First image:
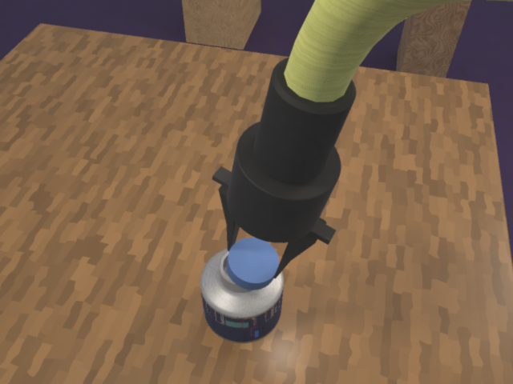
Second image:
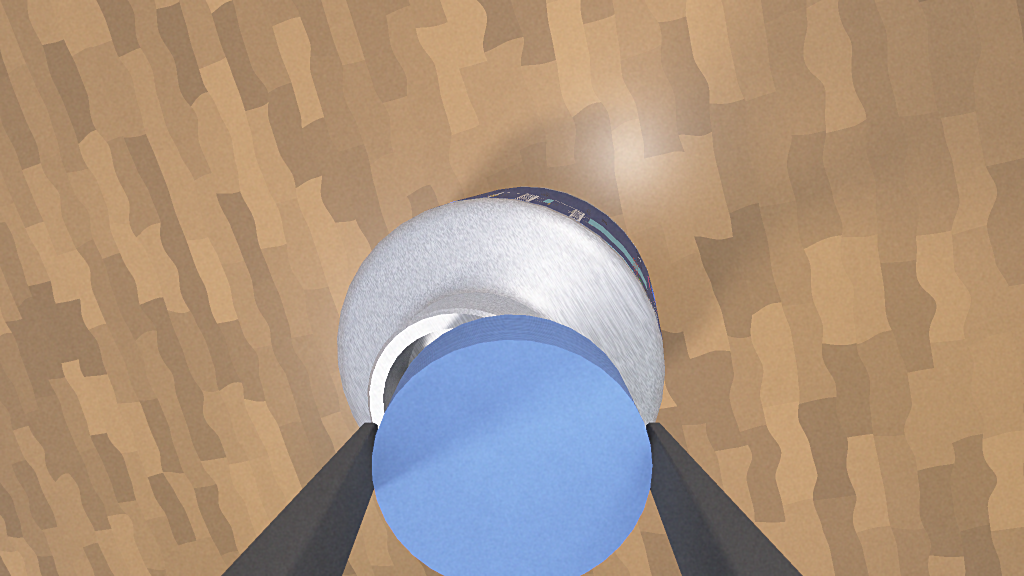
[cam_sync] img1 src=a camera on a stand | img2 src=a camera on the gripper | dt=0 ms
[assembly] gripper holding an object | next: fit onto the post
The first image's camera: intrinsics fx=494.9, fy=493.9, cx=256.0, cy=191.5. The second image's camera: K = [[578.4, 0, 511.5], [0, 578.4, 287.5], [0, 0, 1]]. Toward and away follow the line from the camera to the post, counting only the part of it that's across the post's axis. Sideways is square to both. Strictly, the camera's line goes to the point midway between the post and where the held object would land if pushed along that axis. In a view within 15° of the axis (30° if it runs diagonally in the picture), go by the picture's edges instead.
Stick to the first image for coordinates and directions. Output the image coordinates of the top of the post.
(241, 264)
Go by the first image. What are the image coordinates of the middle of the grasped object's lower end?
(251, 267)
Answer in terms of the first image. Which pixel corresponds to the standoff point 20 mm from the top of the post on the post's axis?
(241, 254)
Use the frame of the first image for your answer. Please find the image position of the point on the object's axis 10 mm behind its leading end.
(252, 262)
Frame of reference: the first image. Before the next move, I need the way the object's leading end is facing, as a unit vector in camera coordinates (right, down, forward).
[-0.17, 0.59, 0.79]
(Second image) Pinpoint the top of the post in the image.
(464, 411)
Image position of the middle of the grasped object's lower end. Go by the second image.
(512, 431)
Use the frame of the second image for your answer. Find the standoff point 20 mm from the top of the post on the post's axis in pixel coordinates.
(437, 453)
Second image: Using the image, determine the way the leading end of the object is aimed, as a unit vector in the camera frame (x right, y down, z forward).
[0.00, -0.24, 0.97]
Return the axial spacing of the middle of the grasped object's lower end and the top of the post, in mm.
6
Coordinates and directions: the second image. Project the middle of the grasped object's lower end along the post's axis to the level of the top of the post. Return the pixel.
(517, 419)
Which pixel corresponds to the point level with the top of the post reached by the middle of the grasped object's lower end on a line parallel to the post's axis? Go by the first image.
(251, 270)
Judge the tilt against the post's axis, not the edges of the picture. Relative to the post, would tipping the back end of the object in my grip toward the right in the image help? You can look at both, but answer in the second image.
No
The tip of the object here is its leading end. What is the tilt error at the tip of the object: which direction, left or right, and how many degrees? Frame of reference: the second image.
Left, 10°
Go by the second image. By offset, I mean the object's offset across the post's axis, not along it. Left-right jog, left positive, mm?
12 mm
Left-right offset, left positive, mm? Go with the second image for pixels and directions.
-12 mm
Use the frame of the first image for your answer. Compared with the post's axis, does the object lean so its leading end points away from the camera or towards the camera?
away
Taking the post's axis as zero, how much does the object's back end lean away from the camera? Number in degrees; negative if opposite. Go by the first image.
-6
